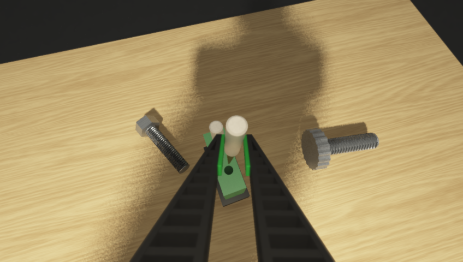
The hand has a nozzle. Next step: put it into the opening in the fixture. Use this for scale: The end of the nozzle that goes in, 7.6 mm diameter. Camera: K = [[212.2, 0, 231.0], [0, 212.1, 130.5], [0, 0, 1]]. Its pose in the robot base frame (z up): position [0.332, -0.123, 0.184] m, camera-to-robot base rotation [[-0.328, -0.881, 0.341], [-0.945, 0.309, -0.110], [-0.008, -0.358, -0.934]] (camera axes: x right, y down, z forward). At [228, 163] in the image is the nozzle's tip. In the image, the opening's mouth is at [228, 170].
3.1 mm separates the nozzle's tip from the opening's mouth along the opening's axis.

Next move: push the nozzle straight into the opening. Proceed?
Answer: No. Tilt the nozzle's top 3.3° left and 2.2° up in the image, pivoting on its tip. Shift the nozzle 0.6 cm down in the image. Then push it straight in.

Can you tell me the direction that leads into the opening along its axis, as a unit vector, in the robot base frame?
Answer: [0.00, 0.00, -1.00]

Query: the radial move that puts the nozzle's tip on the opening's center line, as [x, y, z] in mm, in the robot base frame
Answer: [-5.2, 2.0, 0.0]

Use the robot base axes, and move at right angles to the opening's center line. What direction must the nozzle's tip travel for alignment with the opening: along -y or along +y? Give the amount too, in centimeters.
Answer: +y, 0.2 cm
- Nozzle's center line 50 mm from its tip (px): [231, 149]
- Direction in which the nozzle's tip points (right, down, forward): [-0.05, 0.32, 0.95]
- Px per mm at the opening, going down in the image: 1.1
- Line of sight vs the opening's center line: 10.6°
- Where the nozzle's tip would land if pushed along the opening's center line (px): [228, 164]
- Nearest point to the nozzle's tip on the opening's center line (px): [228, 169]
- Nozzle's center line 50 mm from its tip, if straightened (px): [227, 146]
